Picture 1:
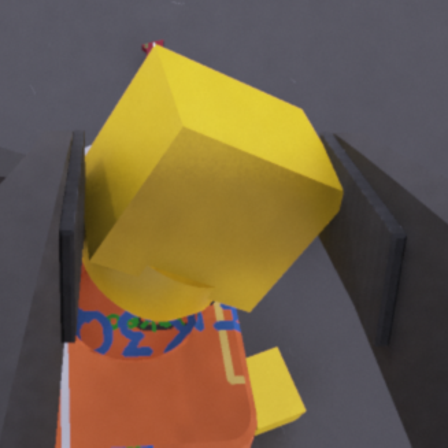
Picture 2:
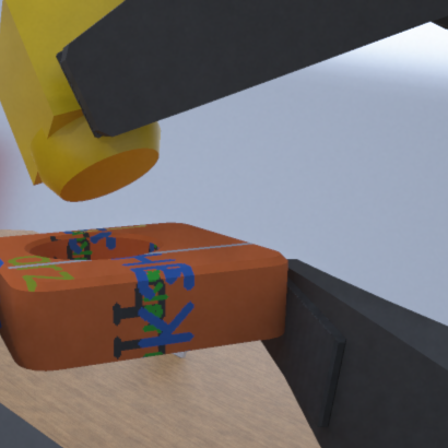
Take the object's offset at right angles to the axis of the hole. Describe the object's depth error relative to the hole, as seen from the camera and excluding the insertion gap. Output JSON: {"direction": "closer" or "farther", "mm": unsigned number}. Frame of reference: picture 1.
{"direction": "closer", "mm": 4.3}
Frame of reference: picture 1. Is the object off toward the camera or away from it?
toward
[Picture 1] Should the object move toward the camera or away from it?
away
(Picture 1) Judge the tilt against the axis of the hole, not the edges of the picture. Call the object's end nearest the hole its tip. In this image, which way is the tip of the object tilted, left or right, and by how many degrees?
Left, 27.6 degrees
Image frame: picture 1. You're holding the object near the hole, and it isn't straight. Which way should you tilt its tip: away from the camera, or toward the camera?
away
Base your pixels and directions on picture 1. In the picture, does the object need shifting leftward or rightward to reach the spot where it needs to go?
It needs shifting leftward.
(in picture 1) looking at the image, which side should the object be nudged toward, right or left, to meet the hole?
left
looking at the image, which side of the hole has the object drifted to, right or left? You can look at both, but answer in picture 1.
right
